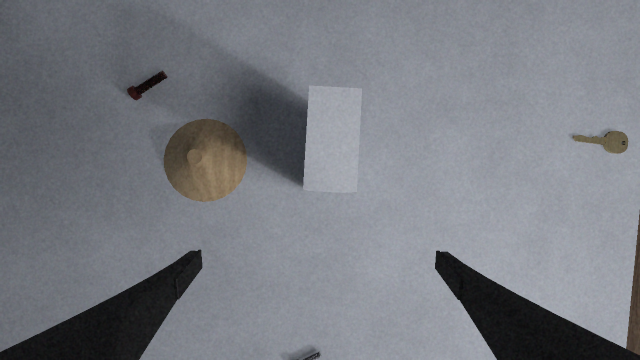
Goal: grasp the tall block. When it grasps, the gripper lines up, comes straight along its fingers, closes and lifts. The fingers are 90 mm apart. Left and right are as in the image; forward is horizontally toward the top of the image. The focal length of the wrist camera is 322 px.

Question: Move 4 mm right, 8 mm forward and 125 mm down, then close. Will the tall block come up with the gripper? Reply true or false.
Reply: false
